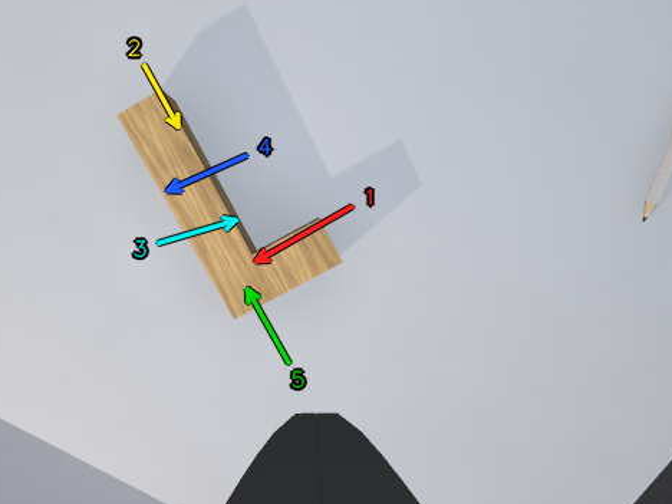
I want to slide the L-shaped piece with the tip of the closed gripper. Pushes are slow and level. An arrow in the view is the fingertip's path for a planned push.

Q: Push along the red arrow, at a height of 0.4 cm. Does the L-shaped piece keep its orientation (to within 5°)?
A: No.
